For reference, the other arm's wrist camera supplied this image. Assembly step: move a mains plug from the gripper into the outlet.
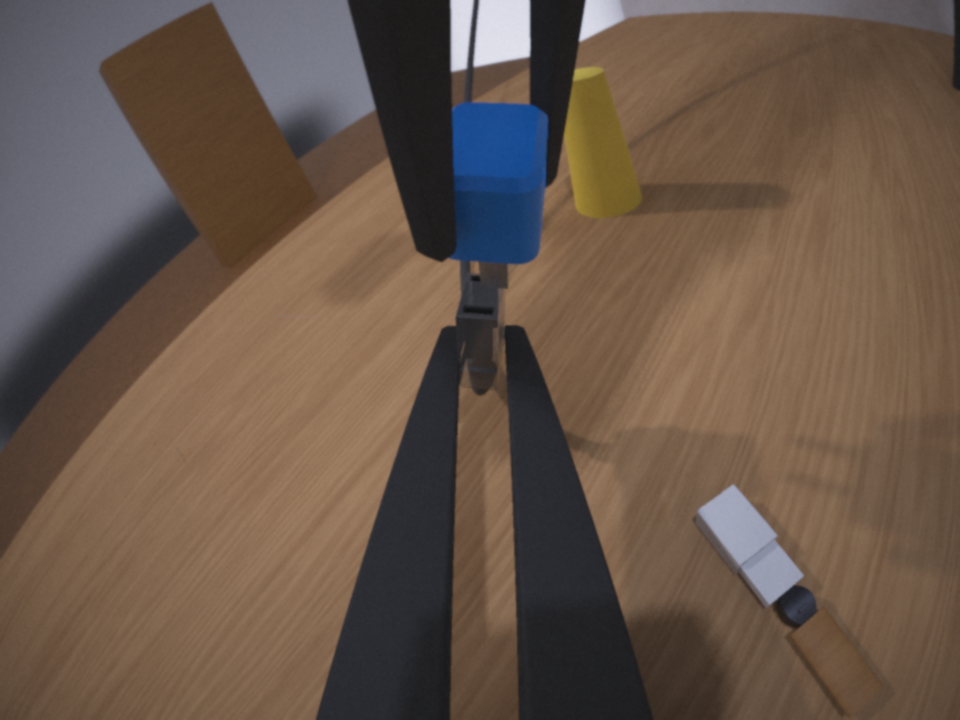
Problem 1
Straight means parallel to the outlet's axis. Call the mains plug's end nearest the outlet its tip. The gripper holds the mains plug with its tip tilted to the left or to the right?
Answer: The tip is tilted to the right.

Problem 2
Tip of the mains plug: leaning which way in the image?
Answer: Right
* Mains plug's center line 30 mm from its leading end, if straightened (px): (499, 148)
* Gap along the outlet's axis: 6.8 mm
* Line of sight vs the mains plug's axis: 39°
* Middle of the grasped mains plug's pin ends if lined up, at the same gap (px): (481, 271)

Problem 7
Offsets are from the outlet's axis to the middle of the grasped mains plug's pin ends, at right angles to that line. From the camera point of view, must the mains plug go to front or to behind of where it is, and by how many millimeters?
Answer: To front, 2.5 mm

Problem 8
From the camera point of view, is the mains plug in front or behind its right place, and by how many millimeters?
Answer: Behind, 2.5 mm
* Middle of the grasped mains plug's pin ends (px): (498, 265)

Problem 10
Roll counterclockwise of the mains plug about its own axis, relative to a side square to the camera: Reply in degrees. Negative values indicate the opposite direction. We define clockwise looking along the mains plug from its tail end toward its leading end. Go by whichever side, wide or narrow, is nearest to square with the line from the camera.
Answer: -10

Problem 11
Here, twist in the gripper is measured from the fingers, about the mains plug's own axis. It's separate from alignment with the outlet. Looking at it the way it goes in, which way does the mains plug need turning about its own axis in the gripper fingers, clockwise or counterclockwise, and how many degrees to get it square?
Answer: 27° clockwise

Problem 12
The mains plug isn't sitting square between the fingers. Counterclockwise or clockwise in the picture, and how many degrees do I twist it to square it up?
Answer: Clockwise, 27°

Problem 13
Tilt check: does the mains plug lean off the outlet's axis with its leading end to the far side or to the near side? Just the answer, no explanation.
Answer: Far side

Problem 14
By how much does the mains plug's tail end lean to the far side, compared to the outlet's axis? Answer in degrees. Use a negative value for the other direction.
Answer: -17

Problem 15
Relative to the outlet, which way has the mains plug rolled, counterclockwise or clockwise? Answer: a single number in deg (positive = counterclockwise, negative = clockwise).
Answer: -1

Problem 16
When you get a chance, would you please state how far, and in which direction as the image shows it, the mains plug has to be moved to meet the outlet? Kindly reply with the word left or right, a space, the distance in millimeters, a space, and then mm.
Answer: left 4.0 mm

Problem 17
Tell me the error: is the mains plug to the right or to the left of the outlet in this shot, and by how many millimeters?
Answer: To the right, 4.0 millimeters
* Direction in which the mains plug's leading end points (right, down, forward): [0.07, 0.46, 0.89]
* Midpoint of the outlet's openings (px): (482, 293)
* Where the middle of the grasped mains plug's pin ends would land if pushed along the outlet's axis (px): (498, 287)
